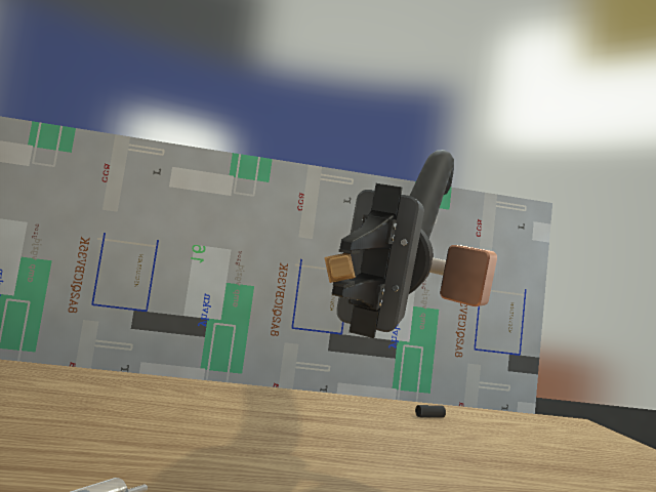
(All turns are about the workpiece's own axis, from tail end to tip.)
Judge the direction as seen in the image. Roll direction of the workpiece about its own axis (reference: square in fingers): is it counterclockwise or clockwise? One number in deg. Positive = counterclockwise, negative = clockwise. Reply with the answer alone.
21.9
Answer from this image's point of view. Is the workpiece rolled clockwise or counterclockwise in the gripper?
counterclockwise
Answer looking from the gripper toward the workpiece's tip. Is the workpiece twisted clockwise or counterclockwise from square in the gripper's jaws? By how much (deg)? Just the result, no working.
21.9° clockwise
